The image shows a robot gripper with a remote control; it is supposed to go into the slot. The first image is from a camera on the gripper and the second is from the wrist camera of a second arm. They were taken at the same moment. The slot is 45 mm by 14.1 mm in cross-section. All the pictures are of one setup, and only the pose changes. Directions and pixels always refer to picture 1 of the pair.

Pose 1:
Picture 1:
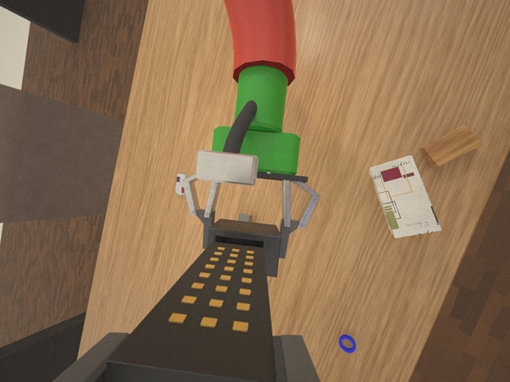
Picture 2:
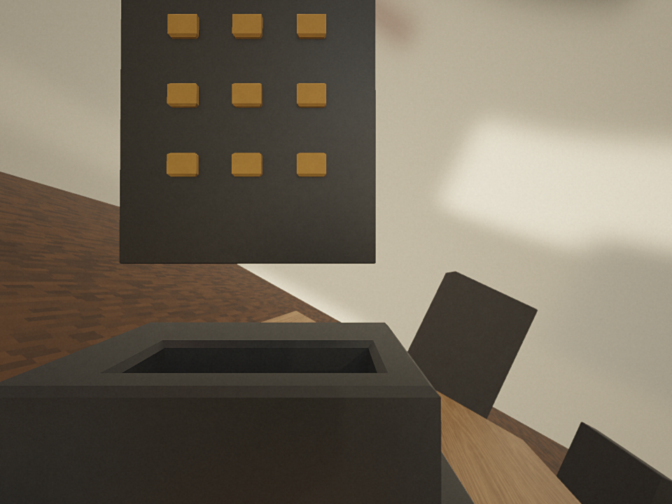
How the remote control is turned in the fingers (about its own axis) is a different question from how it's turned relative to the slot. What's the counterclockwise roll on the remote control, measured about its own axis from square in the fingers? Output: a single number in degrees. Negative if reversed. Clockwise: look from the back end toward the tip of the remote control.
-7
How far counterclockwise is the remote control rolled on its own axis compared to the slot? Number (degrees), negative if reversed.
0
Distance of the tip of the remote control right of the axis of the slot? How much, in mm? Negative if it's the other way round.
0.0
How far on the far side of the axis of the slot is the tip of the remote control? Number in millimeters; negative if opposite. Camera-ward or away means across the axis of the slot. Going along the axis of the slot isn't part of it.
0.0
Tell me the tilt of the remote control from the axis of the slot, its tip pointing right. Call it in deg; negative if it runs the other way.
0
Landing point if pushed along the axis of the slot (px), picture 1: (239, 246)
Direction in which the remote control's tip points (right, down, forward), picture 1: [0.03, 0.00, 1.00]

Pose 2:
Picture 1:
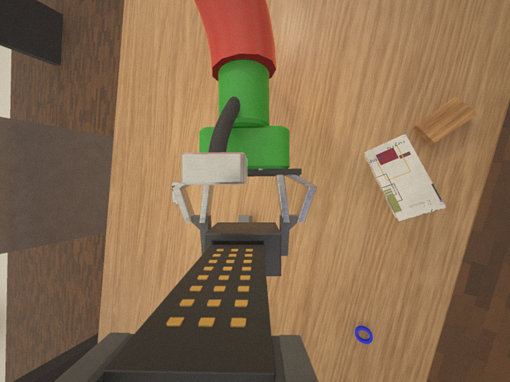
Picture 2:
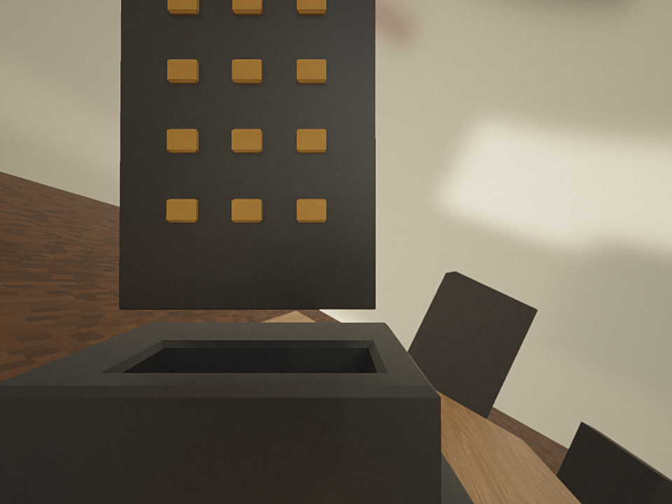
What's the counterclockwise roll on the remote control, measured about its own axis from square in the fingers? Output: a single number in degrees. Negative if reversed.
0
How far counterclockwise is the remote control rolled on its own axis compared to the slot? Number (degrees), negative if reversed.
0
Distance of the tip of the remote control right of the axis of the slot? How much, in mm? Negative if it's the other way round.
0.0
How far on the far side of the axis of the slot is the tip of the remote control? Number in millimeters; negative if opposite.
0.0
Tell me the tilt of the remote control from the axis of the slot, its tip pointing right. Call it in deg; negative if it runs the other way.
0
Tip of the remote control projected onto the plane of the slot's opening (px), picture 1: (238, 249)
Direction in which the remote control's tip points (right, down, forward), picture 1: [0.03, 0.00, 1.00]
